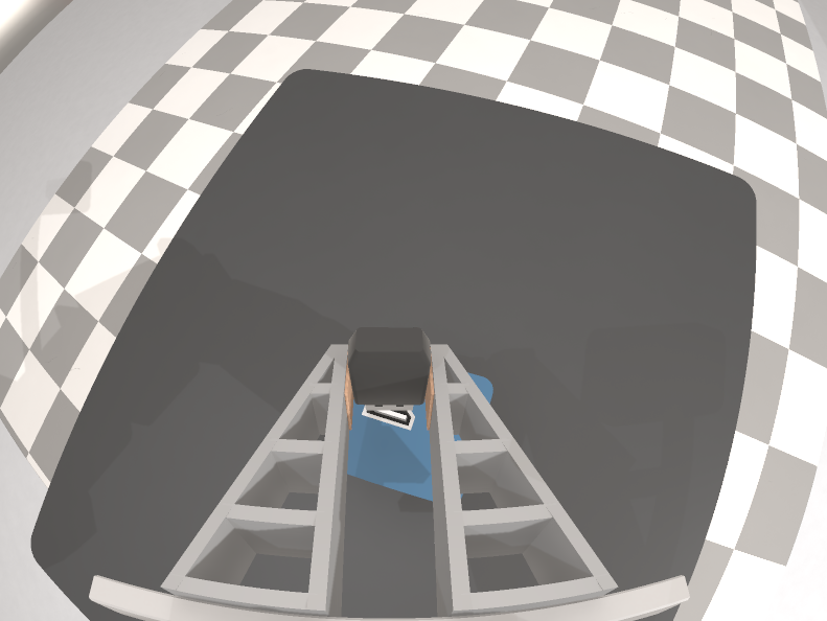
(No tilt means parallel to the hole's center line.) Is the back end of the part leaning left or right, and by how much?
Right, 3.1°

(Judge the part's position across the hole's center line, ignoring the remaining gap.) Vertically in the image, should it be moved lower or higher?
Lower

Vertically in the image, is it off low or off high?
High

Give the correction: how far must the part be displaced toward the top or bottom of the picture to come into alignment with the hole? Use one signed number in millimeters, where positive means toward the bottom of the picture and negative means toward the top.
+1.5 mm

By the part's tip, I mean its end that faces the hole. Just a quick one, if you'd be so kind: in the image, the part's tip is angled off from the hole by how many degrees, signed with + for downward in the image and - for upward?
+14.6°

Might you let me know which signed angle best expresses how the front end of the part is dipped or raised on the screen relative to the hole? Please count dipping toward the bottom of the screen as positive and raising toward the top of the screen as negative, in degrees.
+14.6°

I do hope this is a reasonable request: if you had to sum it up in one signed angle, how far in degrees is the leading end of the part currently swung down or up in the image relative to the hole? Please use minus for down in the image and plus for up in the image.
-14.6°

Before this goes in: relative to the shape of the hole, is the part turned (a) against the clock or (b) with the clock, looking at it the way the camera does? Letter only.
a
